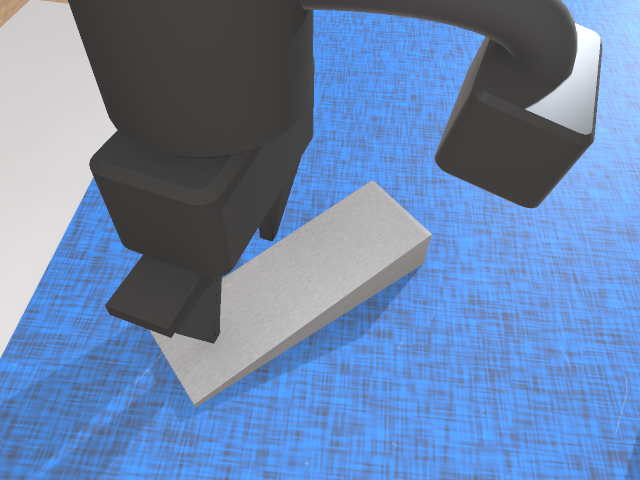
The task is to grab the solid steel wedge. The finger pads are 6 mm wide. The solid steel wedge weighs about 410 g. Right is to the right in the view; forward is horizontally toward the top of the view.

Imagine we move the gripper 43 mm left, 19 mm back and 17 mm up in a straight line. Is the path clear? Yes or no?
Yes
